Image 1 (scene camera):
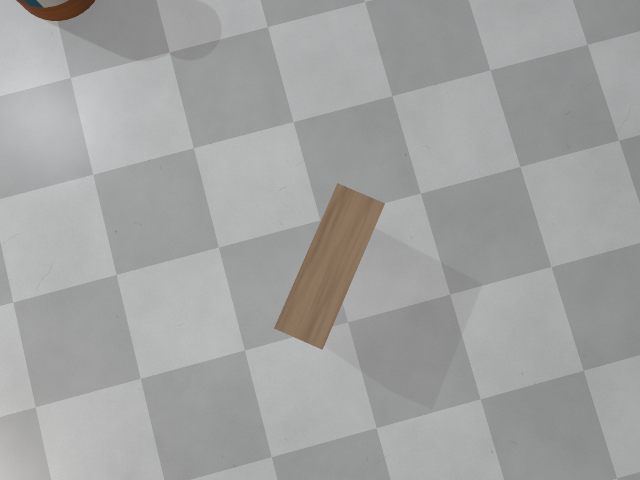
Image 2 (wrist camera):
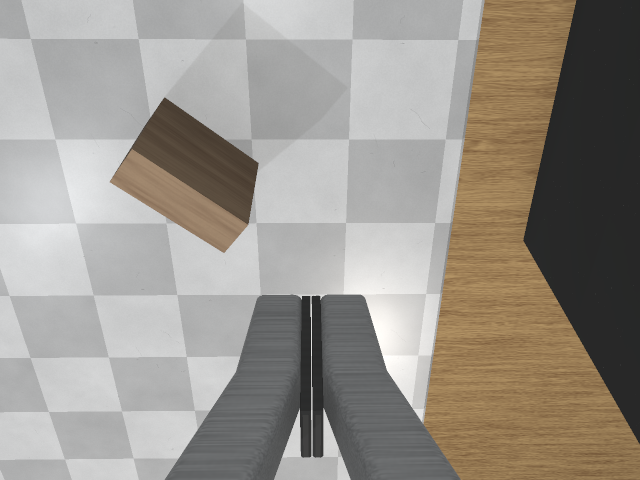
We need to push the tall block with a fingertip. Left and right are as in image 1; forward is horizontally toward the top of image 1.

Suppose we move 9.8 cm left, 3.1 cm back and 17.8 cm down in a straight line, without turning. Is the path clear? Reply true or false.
true
